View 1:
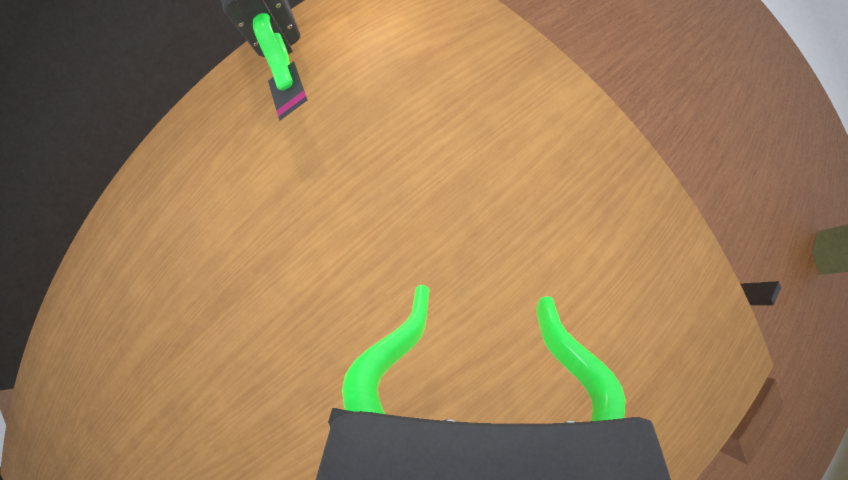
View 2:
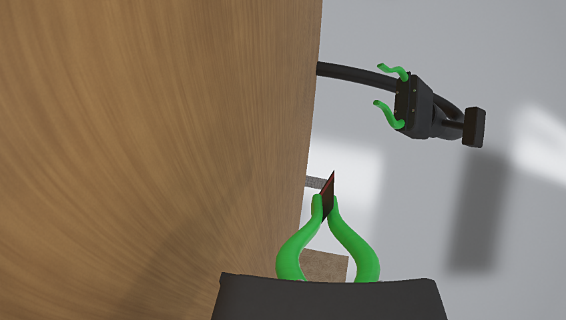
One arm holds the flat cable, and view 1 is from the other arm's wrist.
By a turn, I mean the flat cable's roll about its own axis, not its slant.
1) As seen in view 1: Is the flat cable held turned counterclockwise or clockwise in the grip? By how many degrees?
16.9° counterclockwise

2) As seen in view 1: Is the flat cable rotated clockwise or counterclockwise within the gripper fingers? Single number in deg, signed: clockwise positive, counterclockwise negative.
-16.9

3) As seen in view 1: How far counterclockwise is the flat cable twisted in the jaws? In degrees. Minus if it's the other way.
16.9

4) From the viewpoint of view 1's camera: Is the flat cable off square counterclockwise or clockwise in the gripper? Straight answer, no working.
counterclockwise

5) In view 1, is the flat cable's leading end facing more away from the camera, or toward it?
toward
